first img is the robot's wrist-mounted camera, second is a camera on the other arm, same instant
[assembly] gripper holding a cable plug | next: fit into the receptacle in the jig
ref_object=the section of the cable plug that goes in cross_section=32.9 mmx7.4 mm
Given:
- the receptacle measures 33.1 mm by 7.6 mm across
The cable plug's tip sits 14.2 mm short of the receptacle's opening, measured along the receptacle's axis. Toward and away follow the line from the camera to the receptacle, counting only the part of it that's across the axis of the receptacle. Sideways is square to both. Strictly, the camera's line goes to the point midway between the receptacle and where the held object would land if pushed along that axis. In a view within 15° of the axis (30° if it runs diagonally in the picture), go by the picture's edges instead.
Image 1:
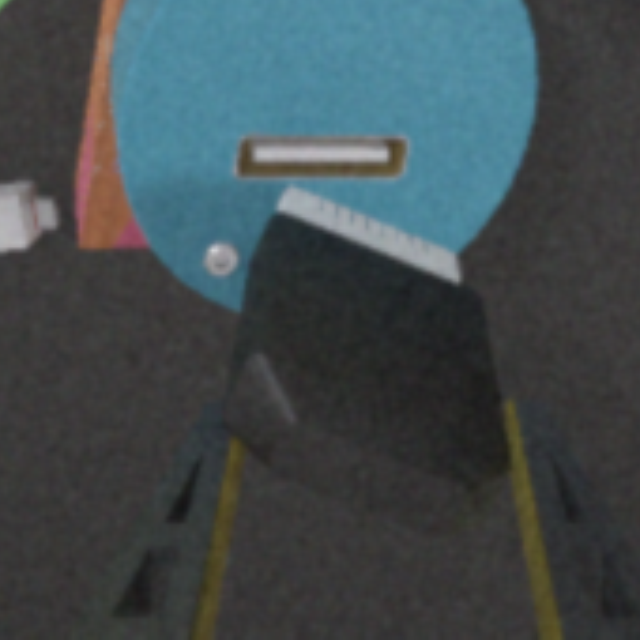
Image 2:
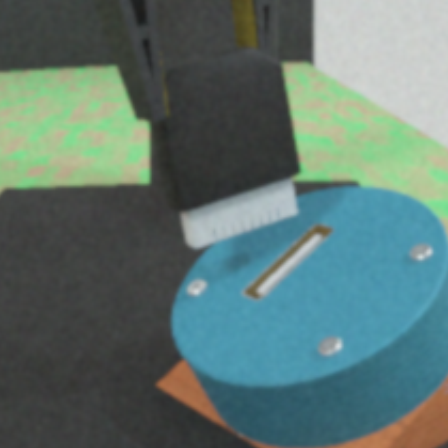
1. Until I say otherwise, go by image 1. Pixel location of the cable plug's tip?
(365, 237)
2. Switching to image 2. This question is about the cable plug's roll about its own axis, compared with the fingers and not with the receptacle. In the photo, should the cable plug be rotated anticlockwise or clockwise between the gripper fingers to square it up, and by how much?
It should be rotated 24.2° anticlockwise between the fingers.
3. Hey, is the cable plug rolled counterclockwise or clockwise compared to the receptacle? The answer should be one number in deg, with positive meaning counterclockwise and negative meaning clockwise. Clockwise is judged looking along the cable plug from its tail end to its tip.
-14.3
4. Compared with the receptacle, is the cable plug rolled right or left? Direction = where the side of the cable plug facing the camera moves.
left
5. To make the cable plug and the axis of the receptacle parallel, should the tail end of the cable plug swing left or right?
left
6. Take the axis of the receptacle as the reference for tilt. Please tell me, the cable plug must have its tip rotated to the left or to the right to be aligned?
To the right.
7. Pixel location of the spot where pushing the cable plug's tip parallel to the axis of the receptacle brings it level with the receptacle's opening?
(260, 265)
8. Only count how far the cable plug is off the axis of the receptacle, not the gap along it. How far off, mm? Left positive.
8.1 mm
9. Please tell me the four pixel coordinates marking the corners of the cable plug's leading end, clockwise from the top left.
(185, 242), (287, 208), (299, 213), (195, 249)
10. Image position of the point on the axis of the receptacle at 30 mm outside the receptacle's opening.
(252, 177)
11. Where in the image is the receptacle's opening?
(288, 260)
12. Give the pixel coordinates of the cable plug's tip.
(243, 228)
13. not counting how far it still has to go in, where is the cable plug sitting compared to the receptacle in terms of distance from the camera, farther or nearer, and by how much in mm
farther, 3.9 mm
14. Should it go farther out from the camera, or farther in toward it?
Farther in toward the camera, 3.9 mm.
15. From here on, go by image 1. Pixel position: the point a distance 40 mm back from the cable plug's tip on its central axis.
(367, 417)
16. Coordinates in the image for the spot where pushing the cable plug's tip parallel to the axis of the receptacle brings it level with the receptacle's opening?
(342, 195)
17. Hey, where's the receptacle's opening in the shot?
(324, 157)
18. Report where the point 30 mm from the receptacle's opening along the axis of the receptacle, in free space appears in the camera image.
(373, 248)
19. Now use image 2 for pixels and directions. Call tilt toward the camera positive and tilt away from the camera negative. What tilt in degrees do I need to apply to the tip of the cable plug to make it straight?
-11.9°
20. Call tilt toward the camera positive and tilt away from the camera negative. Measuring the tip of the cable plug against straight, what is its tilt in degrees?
+11.9°
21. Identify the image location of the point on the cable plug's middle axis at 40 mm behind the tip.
(215, 92)
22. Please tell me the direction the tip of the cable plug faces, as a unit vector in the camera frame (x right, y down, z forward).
[0.17, 0.89, 0.43]
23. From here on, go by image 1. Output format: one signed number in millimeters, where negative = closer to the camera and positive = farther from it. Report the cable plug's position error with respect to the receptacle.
9.0
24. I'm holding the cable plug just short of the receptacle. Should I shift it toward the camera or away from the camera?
I should shift it toward the camera.
